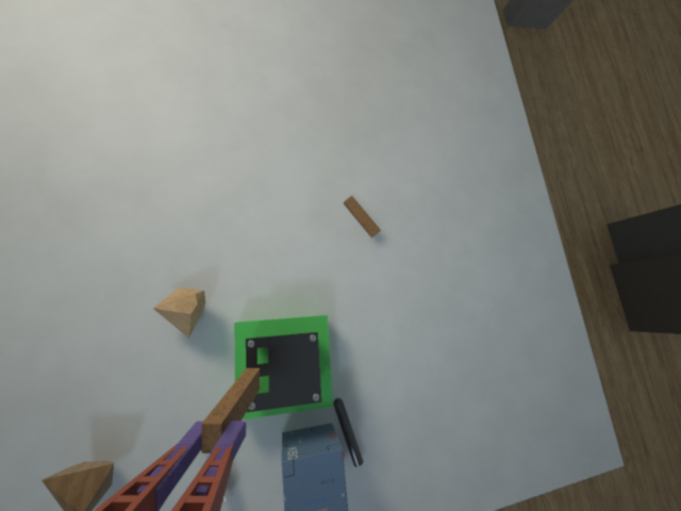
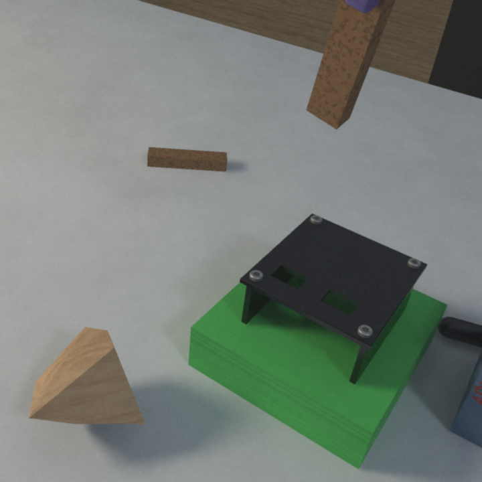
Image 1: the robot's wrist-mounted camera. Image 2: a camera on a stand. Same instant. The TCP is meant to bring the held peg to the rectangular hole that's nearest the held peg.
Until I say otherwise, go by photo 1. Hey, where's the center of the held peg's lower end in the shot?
[253, 378]
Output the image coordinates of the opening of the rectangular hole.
[262, 355]
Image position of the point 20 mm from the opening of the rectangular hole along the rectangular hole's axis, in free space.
[260, 359]
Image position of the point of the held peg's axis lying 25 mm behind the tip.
[240, 397]
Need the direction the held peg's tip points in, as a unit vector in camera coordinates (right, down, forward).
[0.00, -0.02, 1.00]
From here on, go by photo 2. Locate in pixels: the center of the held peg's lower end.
[327, 114]
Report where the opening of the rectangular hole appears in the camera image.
[289, 276]
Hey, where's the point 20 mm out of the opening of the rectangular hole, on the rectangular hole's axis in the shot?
[296, 243]
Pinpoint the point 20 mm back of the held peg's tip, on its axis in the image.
[342, 72]
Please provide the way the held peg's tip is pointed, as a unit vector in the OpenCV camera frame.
[-0.15, 0.59, 0.80]
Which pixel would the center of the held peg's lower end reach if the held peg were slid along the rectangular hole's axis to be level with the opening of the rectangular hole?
[294, 279]
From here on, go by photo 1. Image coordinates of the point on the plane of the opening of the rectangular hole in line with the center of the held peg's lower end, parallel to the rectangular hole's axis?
[262, 358]
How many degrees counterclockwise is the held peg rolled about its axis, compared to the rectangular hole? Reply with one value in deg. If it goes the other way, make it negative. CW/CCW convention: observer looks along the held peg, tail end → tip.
-3
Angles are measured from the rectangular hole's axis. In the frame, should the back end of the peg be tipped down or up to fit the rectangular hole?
up
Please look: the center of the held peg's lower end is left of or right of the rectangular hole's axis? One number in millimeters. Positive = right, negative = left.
0
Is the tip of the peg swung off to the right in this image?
Yes.
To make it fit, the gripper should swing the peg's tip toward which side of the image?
Left
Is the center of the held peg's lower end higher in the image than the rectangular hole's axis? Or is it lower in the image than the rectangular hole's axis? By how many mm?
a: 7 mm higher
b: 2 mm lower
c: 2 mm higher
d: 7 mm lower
b
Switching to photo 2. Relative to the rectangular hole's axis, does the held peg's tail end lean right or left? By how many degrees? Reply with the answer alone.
6° right
